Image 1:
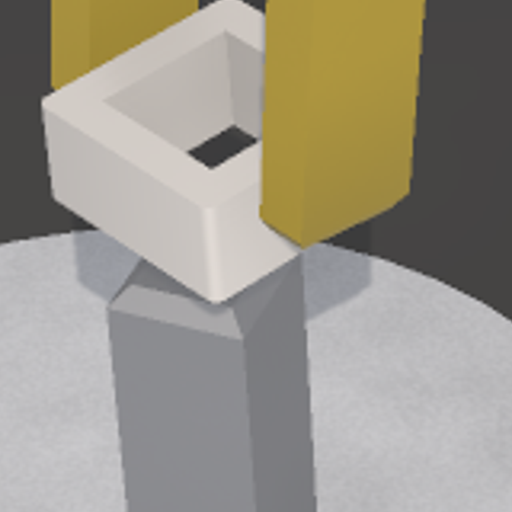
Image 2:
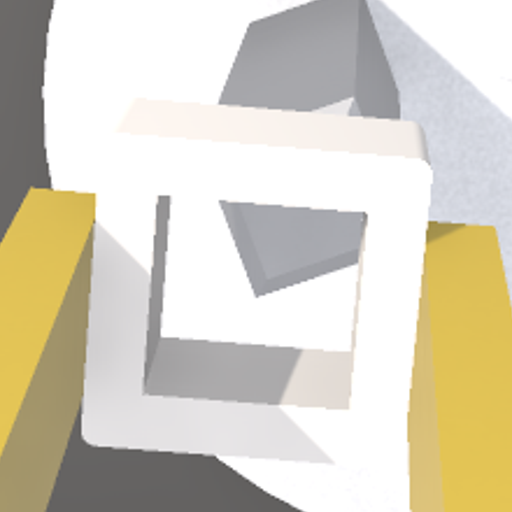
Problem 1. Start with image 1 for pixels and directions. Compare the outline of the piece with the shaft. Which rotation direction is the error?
Clockwise
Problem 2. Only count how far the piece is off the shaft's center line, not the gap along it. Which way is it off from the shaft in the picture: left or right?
Right
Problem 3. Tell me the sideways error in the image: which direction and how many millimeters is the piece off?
Right, 3 mm
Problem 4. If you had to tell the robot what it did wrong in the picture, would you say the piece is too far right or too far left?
I'd say it's too far right.
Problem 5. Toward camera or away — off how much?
1 mm toward the camera.
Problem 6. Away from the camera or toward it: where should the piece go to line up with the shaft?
Away from it
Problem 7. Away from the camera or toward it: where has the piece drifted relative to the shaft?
Toward it
